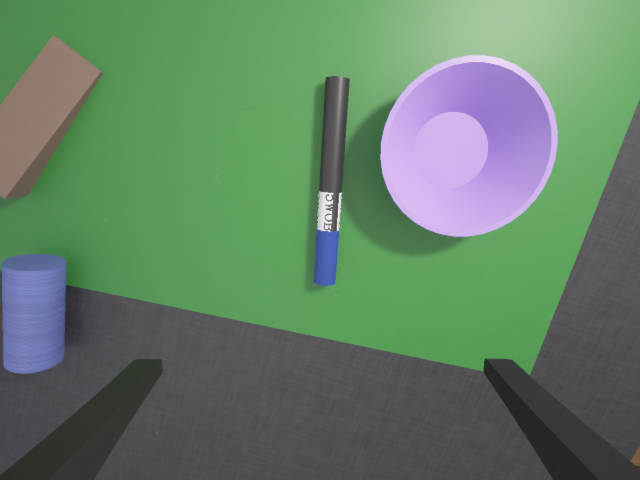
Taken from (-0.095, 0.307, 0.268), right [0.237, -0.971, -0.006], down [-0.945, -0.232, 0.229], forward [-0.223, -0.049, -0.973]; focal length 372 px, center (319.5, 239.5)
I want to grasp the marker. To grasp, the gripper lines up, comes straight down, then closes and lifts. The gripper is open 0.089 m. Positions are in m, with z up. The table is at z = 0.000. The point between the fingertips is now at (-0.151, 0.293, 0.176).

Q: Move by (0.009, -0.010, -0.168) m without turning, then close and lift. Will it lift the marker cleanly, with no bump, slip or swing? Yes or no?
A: Yes

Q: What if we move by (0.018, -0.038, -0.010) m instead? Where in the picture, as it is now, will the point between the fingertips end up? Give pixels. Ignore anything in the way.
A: (461, 320)

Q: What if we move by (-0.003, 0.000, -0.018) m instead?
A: (320, 341)

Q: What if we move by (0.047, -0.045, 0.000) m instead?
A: (537, 241)
